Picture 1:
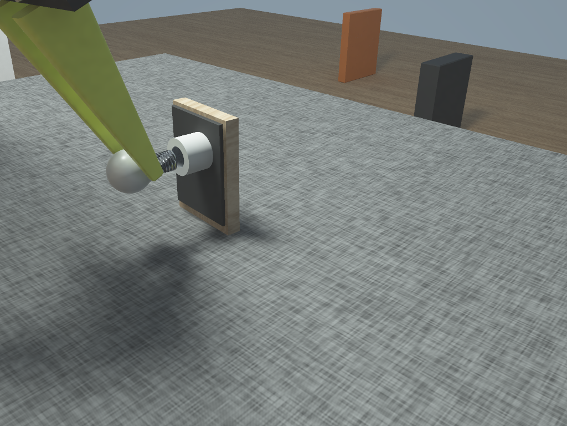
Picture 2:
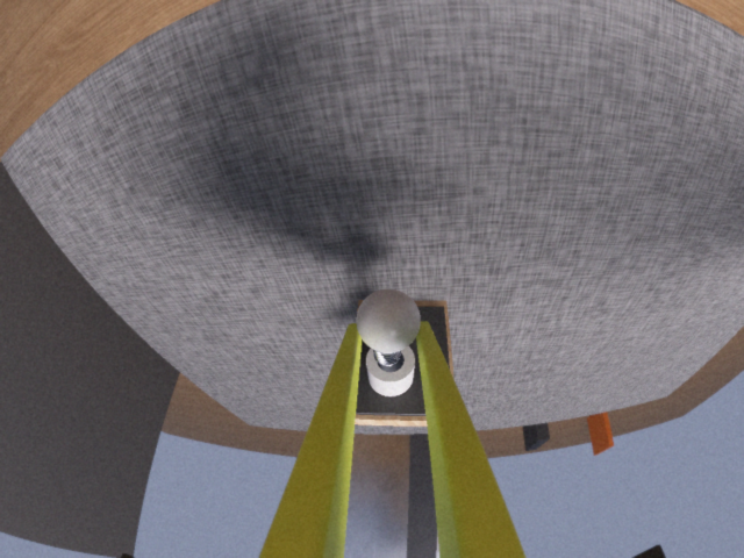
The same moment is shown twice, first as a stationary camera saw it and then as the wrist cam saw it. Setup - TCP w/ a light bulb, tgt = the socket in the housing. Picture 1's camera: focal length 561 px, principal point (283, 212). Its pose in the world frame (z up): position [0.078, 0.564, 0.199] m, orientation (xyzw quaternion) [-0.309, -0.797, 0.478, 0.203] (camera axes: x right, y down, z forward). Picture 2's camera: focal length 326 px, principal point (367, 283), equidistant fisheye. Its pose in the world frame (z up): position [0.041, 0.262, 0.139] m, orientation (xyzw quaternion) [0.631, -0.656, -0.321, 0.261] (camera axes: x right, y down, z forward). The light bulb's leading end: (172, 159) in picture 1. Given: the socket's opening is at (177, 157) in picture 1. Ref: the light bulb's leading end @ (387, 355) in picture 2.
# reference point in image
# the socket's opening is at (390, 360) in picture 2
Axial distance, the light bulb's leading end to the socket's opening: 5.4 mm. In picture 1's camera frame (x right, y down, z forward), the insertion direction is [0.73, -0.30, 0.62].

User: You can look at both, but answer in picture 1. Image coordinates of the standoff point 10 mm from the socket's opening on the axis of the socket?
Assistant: (164, 160)

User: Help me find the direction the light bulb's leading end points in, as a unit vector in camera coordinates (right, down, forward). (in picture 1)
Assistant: [0.75, -0.29, 0.59]

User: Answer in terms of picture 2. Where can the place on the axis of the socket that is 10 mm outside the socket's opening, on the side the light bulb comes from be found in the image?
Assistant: (390, 350)

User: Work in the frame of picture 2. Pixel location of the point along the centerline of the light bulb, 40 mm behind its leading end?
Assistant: (388, 308)

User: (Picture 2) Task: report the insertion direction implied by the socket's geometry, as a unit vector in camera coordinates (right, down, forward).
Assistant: [0.07, 0.66, 0.75]

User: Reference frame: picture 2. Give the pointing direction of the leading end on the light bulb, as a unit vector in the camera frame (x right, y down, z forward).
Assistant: [0.03, 0.66, 0.75]

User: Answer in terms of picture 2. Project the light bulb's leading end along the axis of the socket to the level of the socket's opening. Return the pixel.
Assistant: (387, 359)

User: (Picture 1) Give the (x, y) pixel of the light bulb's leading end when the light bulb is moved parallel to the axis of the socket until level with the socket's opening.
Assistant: (179, 158)

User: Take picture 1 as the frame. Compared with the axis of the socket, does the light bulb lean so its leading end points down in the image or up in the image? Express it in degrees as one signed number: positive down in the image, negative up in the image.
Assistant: +0.9

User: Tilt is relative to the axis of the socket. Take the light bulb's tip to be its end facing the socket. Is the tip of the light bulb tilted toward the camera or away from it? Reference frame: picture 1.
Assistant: toward

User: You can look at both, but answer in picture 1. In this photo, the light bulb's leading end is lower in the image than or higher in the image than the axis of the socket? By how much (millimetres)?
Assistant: lower, 1 mm

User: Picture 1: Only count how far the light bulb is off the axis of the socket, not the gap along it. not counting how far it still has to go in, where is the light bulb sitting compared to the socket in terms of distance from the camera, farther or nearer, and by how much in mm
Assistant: nearer, 2 mm

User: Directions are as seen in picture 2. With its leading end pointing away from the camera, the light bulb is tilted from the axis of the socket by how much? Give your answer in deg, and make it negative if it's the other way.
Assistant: 0.0
